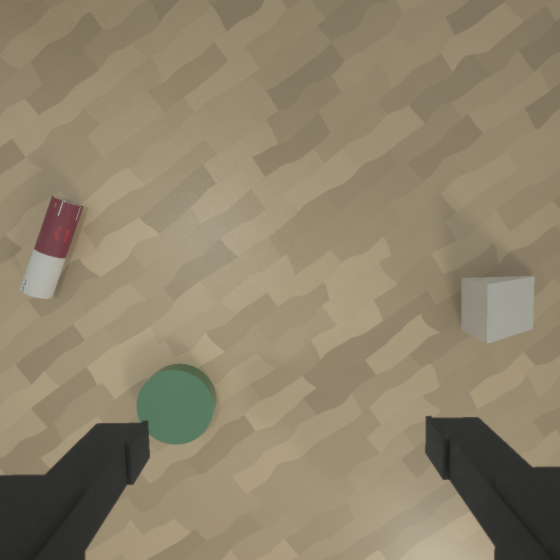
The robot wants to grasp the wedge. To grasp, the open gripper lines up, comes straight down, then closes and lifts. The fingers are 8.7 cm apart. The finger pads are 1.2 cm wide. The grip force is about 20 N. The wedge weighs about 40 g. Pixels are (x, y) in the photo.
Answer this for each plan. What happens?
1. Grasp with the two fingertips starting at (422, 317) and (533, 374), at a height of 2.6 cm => It slips out as the fingers close.
